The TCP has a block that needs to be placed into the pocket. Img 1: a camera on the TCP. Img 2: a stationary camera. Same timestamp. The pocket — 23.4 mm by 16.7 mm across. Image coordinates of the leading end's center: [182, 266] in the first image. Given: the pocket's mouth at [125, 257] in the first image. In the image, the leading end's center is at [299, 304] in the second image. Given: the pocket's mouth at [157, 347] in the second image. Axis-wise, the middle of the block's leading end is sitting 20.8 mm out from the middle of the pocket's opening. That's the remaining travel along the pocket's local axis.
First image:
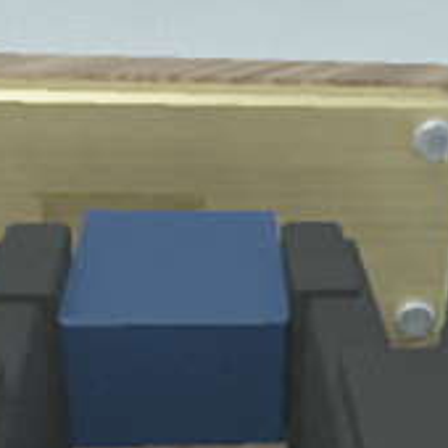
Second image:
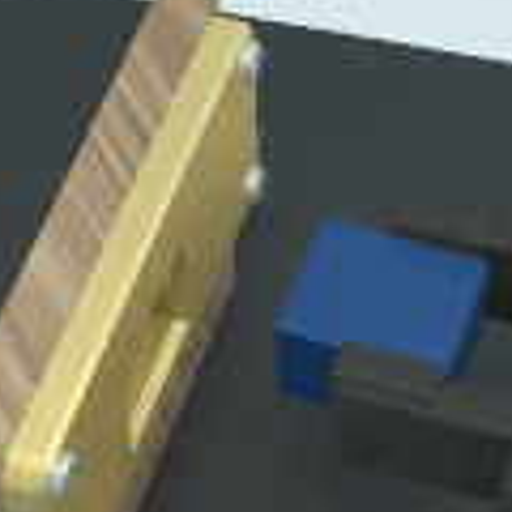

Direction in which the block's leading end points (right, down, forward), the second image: [-0.95, -0.29, 0.15]
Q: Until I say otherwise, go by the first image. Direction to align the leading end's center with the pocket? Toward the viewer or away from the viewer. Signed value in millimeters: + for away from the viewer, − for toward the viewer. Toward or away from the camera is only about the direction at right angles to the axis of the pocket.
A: 9.6
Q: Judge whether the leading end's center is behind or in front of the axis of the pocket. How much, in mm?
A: In front, 9.6 mm
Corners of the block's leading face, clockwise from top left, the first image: [91, 212], [269, 213], [266, 317], [98, 318]
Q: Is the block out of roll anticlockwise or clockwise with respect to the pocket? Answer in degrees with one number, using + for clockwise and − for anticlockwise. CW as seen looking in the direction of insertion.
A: 0
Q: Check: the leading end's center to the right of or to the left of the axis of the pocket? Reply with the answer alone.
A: Right
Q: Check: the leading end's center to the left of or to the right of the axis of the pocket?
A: Right
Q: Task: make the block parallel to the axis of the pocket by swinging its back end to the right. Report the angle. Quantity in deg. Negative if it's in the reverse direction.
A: 1
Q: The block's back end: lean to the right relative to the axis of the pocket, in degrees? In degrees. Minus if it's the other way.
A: -1
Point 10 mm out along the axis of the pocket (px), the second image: [217, 363]
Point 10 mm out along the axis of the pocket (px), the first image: [121, 289]
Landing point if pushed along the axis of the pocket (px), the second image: [172, 271]
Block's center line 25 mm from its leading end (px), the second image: [454, 347]
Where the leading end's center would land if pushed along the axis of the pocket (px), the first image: [182, 201]
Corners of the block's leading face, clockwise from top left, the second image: [322, 221], [322, 281], [277, 386], [275, 328]
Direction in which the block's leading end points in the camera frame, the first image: [-0.12, -0.47, 0.87]
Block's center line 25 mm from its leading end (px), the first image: [177, 376]
